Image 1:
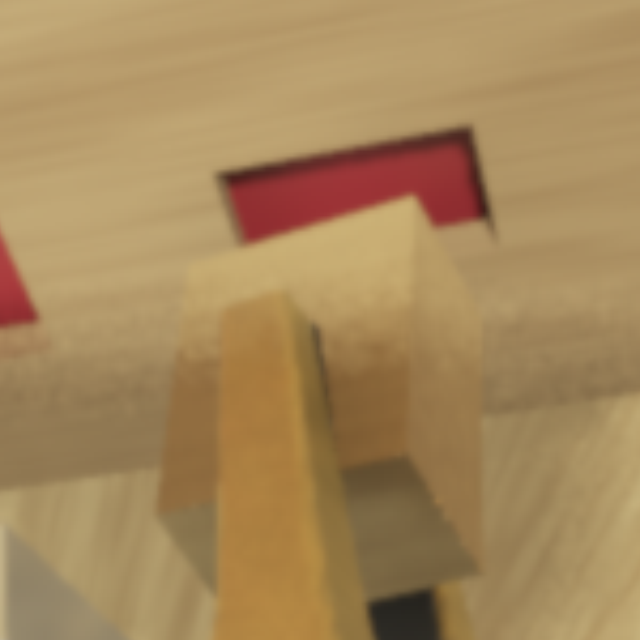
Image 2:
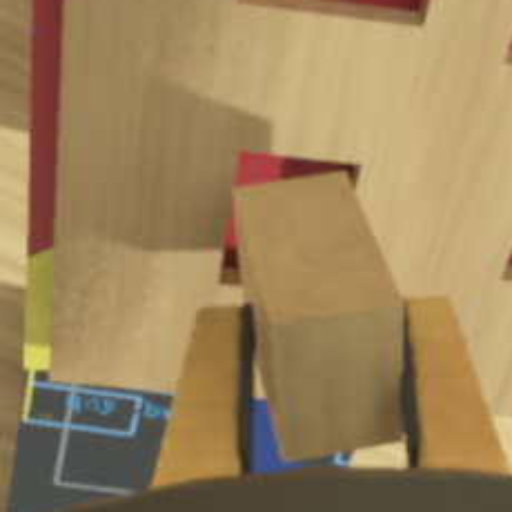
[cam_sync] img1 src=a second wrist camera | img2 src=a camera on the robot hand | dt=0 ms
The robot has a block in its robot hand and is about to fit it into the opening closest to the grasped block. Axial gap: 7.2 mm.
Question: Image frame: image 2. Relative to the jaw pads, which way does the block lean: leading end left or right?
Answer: left
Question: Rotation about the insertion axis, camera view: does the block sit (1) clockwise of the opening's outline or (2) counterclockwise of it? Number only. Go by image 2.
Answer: 2
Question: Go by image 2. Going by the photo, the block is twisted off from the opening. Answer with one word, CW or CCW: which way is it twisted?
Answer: CCW
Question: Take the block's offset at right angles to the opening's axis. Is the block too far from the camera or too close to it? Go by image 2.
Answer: Too close to the camera, by 2 mm.
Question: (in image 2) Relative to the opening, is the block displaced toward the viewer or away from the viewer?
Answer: Toward the viewer
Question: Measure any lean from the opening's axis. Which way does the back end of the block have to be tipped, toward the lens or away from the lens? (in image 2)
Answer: Away from the lens
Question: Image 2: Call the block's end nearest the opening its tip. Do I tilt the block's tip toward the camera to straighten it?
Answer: Yes.
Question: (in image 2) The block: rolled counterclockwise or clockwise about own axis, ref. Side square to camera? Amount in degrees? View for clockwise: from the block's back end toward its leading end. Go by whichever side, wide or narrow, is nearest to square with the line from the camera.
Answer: clockwise, 12°
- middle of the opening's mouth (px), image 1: [358, 212]
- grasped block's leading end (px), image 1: [334, 289]
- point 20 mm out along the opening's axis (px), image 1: [378, 421]
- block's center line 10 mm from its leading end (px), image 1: [328, 387]
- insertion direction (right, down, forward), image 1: [0.04, -0.72, 0.69]
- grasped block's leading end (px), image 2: [293, 248]
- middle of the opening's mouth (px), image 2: [287, 226]
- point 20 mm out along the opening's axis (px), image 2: [298, 339]
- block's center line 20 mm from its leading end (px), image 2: [330, 358]
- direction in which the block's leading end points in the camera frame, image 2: [-0.17, -0.63, 0.76]
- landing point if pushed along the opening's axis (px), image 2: [289, 211]
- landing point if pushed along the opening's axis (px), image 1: [328, 218]
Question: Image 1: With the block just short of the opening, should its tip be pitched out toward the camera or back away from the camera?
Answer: Out toward the camera
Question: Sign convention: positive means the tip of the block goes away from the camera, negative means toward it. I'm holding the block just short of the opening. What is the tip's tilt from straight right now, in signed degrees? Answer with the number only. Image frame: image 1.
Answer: 5
